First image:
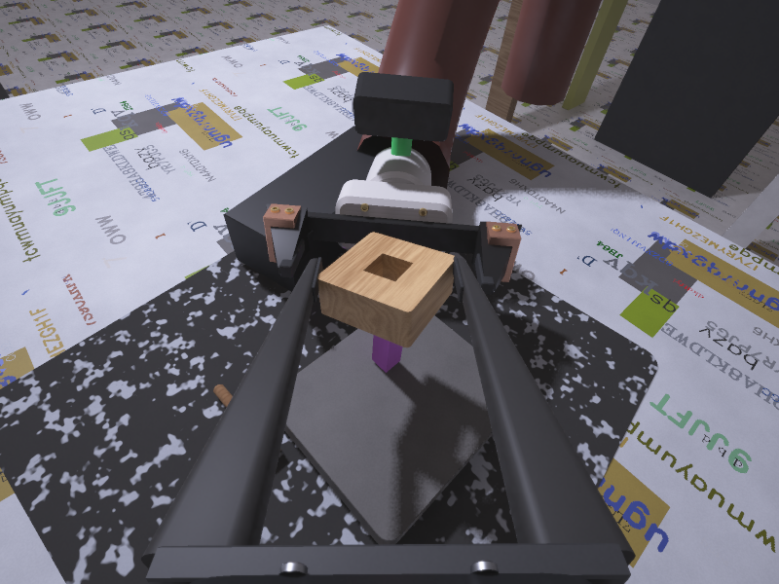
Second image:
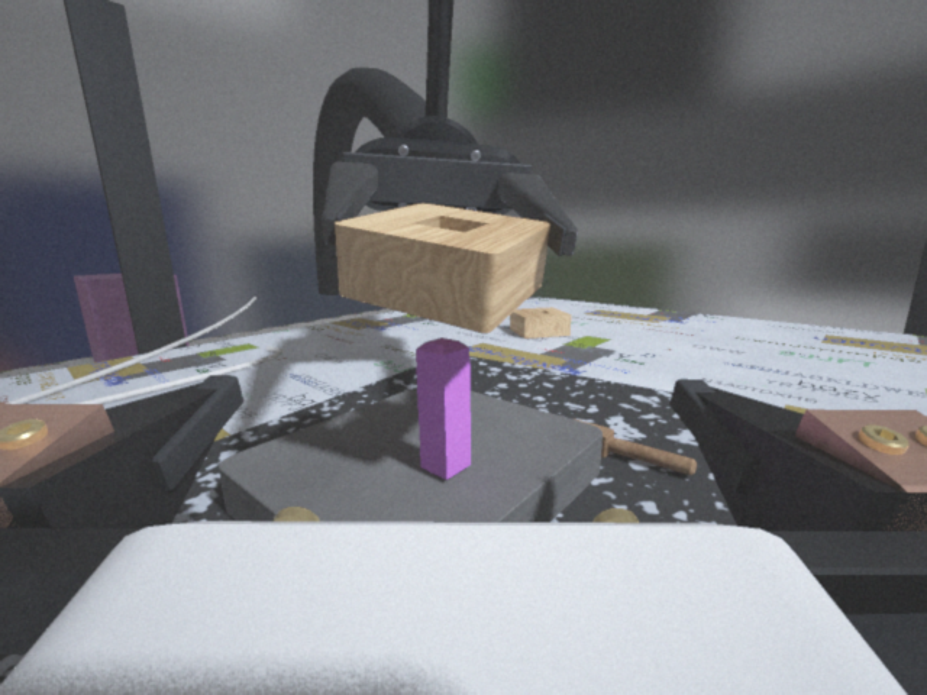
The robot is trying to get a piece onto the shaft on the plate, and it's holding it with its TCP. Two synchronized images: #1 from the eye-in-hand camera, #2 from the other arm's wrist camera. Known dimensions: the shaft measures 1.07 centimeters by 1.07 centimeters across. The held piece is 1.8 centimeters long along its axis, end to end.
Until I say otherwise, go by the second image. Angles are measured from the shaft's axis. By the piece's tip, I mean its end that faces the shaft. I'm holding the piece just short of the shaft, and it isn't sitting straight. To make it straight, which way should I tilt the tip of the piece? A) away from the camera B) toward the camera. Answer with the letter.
B
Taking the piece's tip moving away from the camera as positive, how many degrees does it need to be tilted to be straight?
-13°
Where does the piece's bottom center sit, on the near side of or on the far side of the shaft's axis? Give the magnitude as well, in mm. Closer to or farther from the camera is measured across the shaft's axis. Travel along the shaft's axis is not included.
2.1 mm to the far side
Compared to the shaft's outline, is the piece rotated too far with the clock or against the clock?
against
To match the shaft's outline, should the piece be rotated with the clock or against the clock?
with
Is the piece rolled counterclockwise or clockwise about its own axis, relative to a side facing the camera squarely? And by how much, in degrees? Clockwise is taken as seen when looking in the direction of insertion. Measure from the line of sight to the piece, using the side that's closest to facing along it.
27° clockwise
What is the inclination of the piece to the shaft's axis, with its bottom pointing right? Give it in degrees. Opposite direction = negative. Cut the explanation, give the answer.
-4
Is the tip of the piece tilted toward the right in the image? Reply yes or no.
no
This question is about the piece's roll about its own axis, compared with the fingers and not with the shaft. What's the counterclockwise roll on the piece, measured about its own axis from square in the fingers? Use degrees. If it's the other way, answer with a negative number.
-31
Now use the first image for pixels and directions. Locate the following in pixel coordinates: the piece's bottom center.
(388,301)
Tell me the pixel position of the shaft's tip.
(391,317)
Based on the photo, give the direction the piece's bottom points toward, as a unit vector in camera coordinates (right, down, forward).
[0.00, 0.79, 0.61]
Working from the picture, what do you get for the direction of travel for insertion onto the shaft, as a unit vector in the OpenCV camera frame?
[-0.07, 0.64, 0.77]
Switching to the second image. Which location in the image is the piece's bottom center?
(447,289)
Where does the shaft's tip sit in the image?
(442,341)
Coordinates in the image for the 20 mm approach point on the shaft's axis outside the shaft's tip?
(440,268)
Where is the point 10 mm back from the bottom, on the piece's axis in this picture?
(449,254)
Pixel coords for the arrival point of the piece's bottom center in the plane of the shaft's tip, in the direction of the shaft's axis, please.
(449,339)
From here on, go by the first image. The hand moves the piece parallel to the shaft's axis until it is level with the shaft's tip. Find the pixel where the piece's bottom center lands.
(386,320)
